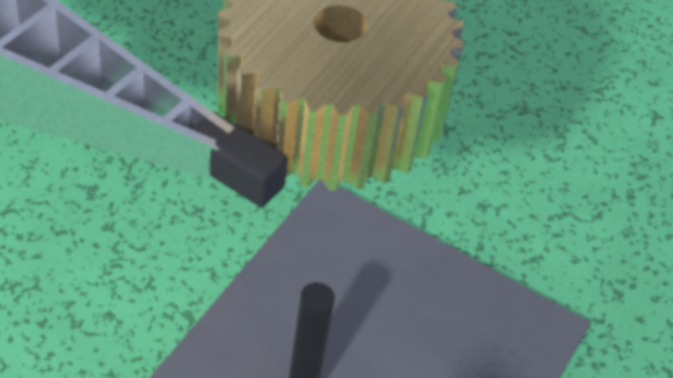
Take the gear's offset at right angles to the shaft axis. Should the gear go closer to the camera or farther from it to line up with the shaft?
Farther

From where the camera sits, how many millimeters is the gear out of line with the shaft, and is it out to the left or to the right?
4.2 mm, to the left
